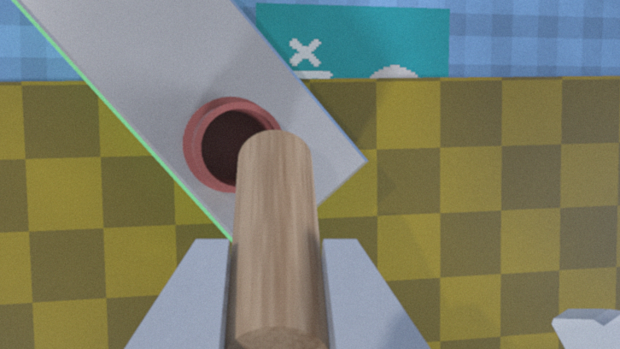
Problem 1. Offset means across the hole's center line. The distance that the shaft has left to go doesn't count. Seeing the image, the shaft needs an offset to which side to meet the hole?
The left
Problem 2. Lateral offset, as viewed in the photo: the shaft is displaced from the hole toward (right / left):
Right
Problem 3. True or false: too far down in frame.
True
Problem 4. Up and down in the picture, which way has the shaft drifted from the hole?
Down
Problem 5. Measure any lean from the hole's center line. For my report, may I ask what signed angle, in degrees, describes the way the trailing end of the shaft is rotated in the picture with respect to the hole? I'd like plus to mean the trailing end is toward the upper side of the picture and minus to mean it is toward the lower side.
-32°
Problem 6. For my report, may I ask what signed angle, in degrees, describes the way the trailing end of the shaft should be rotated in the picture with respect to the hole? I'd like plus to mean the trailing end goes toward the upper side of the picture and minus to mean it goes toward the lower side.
+32°
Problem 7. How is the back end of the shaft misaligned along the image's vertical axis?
Tilted down
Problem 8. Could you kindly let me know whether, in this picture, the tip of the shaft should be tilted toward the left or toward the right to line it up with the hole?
The tip should be tilted toward the left.
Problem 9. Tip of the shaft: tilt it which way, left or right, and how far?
8° to the left
